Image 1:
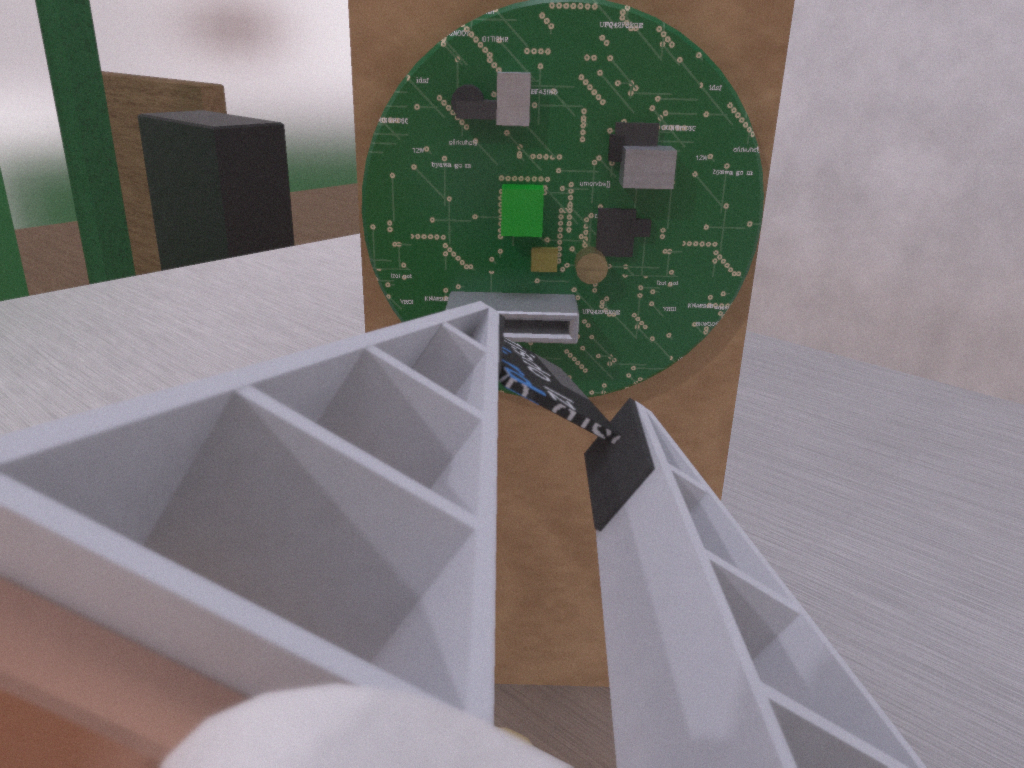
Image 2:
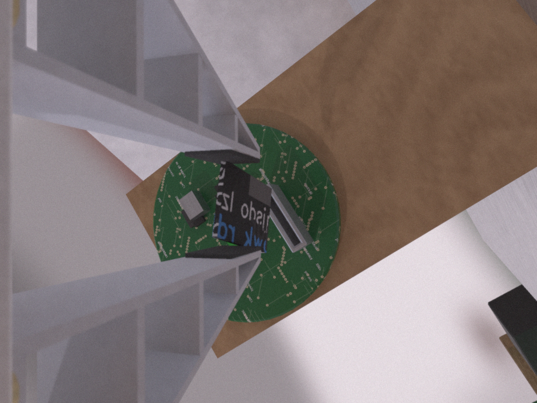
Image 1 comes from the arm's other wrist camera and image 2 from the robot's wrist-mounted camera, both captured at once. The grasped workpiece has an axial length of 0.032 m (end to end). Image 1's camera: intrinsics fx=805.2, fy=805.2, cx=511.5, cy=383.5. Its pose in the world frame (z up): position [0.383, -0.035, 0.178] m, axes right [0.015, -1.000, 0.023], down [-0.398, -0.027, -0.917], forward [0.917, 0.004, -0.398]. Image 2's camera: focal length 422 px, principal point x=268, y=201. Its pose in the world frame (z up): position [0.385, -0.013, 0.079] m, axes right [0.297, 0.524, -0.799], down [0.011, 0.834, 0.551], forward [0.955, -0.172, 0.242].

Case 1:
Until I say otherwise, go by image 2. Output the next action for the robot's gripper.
Tilt the grasped workpiece's tail end 15 degrees toward the bottom of the picture and 8 degrees to the near side, pivoting on its leading end. Roll it 33 degrees counterclockwise, as seen from its tail end. Shift the grasped workpiece 0.5 mm toward the top of the picture and 1.1 mm to the near side. Then guide it straight in.

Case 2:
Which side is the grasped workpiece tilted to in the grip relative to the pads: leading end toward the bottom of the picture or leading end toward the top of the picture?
Down
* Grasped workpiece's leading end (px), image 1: x=511, y=346
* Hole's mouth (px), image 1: x=511, y=327
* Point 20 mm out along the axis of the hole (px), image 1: x=510, y=362
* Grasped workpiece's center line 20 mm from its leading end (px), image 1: x=542, y=384
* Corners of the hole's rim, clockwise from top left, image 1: x=453, y=318, x=570, y=322, x=569, y=335, x=453, y=332
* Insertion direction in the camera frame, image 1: [0.01, -0.40, 0.92]
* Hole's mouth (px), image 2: x=280, y=217
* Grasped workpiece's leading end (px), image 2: x=266, y=220
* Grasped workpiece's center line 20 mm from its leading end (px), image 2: x=239, y=207
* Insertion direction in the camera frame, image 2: [0.30, 0.01, 0.95]
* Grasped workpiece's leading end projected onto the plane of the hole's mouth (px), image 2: x=277, y=219
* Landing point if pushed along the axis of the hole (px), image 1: x=512, y=322

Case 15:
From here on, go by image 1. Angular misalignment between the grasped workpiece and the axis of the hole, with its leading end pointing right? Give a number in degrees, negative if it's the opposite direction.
-17

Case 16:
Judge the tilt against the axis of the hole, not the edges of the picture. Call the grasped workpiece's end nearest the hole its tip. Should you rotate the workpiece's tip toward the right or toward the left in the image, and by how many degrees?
Toward the right, 17°
